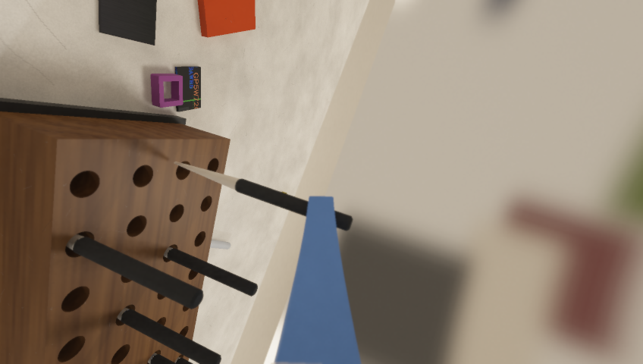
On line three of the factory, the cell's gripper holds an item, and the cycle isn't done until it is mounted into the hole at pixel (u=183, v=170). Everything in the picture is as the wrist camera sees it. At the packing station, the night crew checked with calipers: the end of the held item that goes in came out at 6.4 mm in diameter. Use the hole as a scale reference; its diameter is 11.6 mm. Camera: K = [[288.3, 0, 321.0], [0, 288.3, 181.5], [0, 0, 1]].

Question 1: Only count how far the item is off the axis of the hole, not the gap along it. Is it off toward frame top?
Yes
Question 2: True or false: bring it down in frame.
True
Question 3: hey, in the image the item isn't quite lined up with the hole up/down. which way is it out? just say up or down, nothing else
up
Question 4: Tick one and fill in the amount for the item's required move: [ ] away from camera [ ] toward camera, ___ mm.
Away from camera, 12.1 mm
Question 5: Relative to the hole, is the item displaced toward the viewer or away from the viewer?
Toward the viewer
